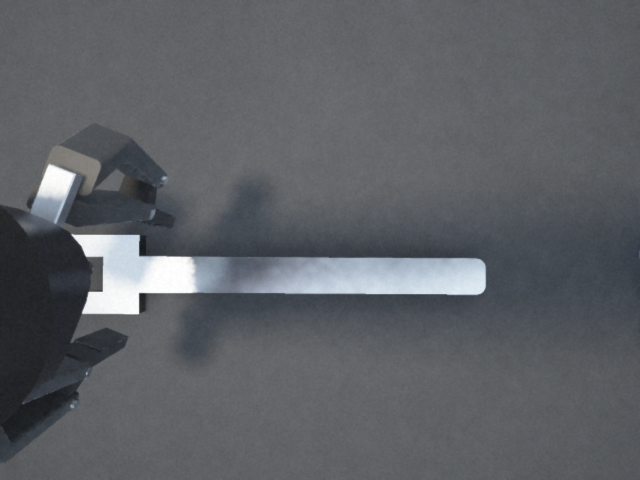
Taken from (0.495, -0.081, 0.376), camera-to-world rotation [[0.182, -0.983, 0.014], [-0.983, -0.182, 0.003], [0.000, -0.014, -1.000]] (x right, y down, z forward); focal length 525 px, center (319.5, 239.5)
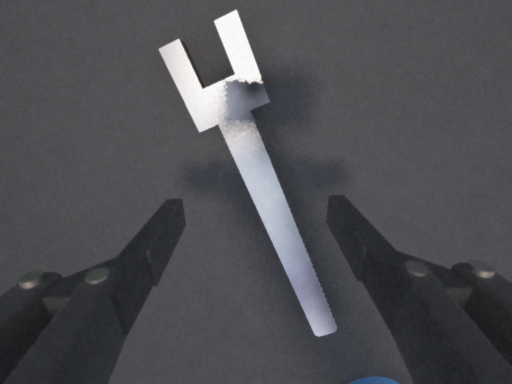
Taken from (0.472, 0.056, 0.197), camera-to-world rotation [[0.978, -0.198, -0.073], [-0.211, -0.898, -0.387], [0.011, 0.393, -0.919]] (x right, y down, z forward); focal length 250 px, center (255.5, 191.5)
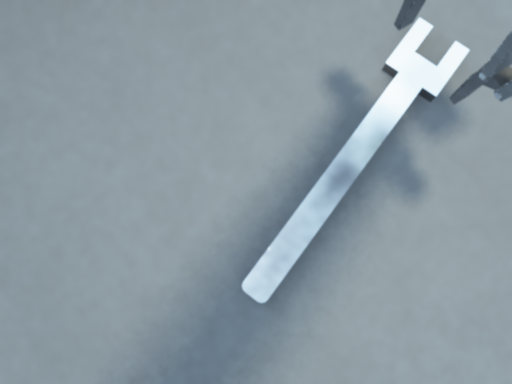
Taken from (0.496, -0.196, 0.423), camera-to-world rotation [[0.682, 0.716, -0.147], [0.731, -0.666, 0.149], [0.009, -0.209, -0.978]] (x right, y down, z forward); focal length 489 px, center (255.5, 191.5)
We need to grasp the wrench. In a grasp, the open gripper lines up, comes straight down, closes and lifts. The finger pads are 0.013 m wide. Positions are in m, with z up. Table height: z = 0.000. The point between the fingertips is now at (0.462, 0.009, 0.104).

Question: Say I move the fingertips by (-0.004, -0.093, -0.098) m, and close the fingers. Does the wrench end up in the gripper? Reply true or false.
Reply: false
